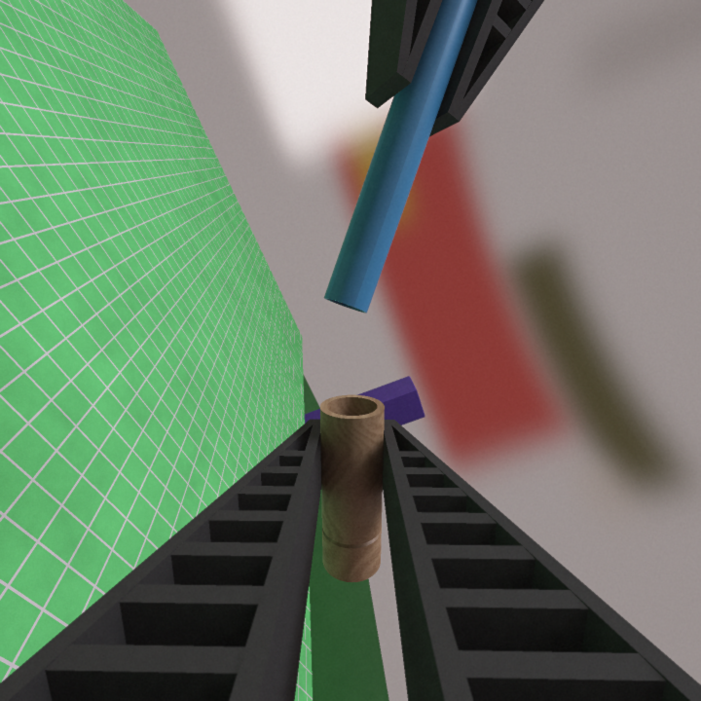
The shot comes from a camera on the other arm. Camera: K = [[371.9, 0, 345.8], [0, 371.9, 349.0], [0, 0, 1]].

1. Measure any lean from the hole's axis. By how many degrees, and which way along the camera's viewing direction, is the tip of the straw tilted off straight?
10.1° toward the camera
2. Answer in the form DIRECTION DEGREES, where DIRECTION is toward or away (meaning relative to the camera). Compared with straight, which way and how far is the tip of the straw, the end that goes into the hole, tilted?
toward 10.1
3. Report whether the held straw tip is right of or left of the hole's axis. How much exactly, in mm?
Left, 2 mm
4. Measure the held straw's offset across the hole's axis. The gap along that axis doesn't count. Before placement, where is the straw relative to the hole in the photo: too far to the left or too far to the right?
It's too far to the left.
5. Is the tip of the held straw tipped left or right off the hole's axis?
Left
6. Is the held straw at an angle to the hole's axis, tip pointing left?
Yes
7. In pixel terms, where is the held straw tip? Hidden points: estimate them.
[345, 305]
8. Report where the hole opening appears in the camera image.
[352, 405]
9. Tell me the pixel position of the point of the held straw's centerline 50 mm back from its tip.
[423, 81]
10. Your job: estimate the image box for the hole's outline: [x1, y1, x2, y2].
[327, 397, 377, 415]
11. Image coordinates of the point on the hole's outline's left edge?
[327, 405]
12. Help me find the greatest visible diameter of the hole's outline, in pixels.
50 px
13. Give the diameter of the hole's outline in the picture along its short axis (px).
19 px
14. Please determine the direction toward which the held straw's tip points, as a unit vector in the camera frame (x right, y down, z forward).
[-0.33, 0.94, 0.05]
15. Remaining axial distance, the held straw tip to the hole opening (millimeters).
23 mm
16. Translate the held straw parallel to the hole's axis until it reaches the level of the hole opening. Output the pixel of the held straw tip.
[345, 405]
